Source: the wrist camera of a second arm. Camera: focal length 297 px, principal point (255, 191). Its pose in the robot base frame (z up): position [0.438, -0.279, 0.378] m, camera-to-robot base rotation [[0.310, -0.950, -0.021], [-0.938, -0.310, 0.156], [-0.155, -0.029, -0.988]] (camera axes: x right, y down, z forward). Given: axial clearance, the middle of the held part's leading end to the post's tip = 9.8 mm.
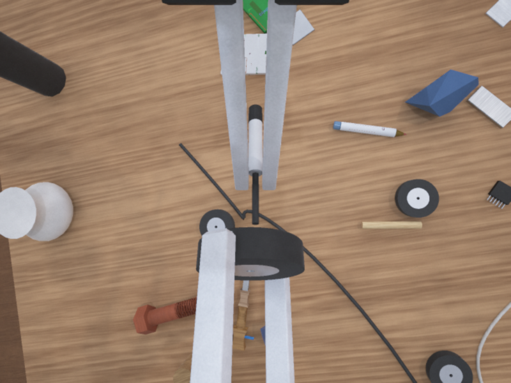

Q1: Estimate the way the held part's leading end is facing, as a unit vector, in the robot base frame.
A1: [0.84, 0.35, -0.41]
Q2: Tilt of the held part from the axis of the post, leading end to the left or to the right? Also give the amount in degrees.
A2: 0°
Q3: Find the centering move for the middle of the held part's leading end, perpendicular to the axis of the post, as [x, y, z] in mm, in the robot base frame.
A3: [-0.1, -1.9, -1.8]
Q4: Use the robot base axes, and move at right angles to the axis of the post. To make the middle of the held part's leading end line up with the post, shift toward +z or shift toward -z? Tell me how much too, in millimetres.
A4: 1.8 mm -z
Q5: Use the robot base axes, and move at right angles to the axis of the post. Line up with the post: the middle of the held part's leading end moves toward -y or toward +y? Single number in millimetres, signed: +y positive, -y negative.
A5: -1.9
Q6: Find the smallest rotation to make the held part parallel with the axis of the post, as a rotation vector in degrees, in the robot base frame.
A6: [0, 0, 0]
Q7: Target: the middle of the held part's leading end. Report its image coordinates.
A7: (250, 243)
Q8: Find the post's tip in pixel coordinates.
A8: (255, 223)
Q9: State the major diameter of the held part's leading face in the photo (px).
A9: 104
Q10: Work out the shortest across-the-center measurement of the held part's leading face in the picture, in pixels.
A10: 30
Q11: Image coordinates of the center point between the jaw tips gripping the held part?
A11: (252, 248)
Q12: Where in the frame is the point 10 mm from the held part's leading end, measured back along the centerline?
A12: (250, 267)
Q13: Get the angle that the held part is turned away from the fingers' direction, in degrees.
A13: 0
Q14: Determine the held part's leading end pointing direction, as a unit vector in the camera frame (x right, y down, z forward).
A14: [0.00, -0.90, 0.44]
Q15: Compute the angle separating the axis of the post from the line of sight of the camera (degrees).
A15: 70
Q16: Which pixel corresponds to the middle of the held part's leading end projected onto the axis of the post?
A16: (255, 244)
